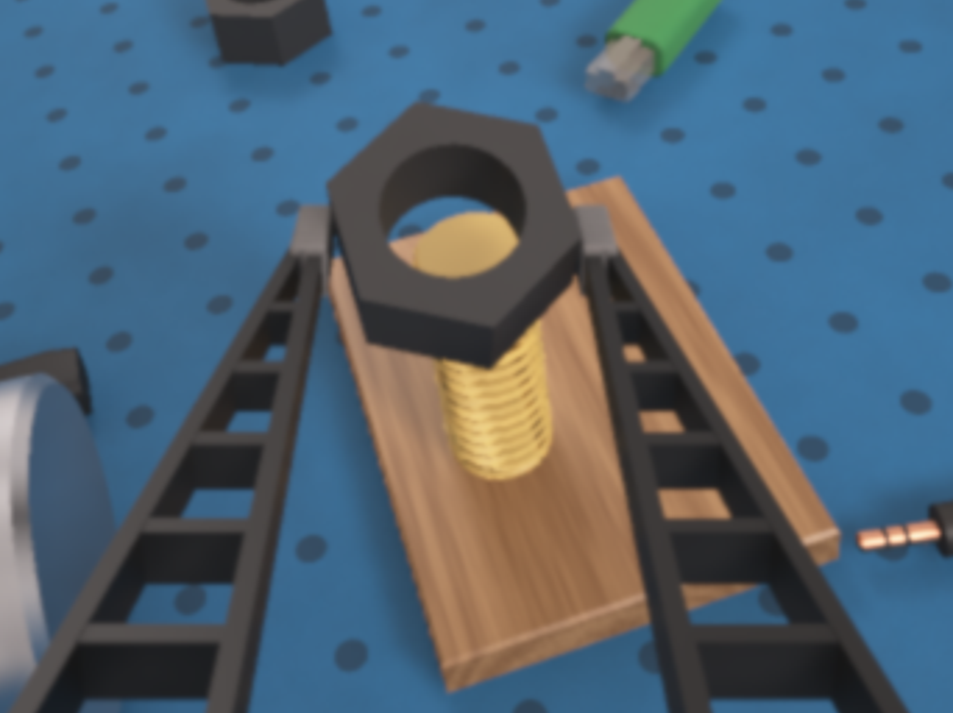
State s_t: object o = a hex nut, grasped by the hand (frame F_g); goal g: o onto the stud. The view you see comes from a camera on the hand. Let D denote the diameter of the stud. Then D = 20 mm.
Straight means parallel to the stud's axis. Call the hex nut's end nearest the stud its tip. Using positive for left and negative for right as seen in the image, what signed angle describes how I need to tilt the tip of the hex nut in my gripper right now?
-4°
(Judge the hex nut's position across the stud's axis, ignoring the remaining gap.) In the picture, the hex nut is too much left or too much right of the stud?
Too much left
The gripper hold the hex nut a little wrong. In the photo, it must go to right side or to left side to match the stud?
Right side
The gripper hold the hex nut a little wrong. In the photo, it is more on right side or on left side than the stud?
Left side
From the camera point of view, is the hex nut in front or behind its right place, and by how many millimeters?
In front, 14.5 mm
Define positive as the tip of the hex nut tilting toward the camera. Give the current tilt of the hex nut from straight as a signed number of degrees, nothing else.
-22
